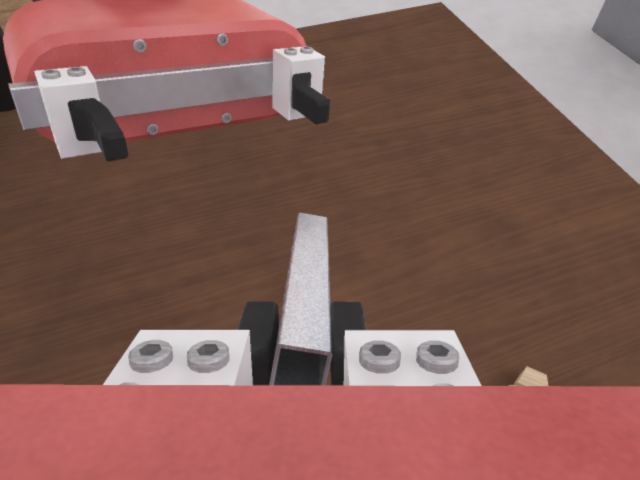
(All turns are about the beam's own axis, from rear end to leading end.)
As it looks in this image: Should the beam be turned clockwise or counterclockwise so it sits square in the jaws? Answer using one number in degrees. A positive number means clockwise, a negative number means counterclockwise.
-10.5
